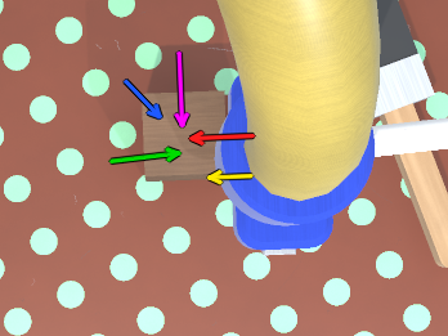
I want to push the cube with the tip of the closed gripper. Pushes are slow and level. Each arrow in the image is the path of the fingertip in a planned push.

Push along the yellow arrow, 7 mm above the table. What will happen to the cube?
It slides, and turns clockwise by about 10° (seen from above).
